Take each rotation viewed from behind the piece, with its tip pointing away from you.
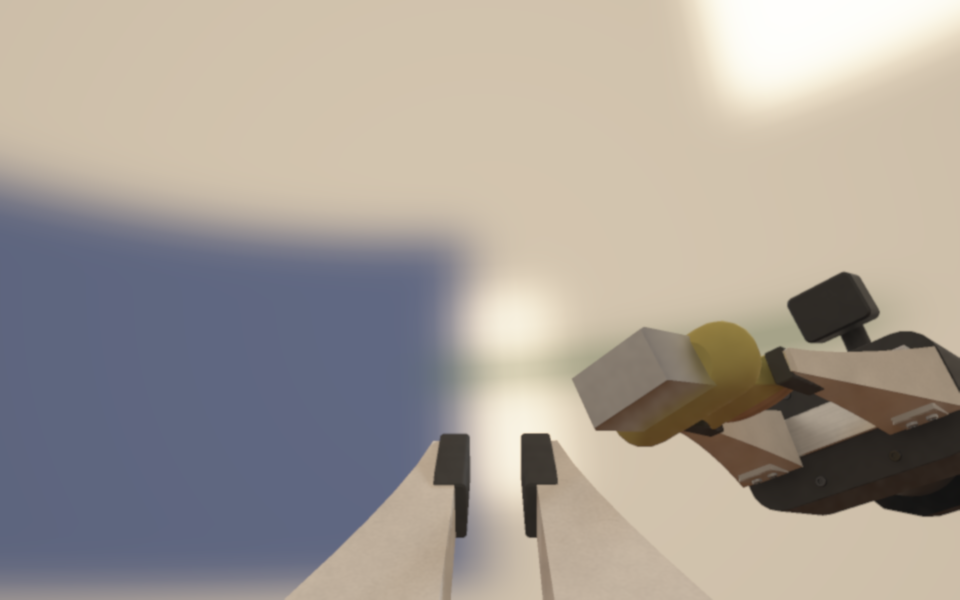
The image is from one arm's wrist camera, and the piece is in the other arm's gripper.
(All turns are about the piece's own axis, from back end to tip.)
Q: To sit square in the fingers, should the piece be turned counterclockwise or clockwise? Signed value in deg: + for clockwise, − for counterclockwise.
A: -7
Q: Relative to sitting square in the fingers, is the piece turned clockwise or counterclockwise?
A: Clockwise
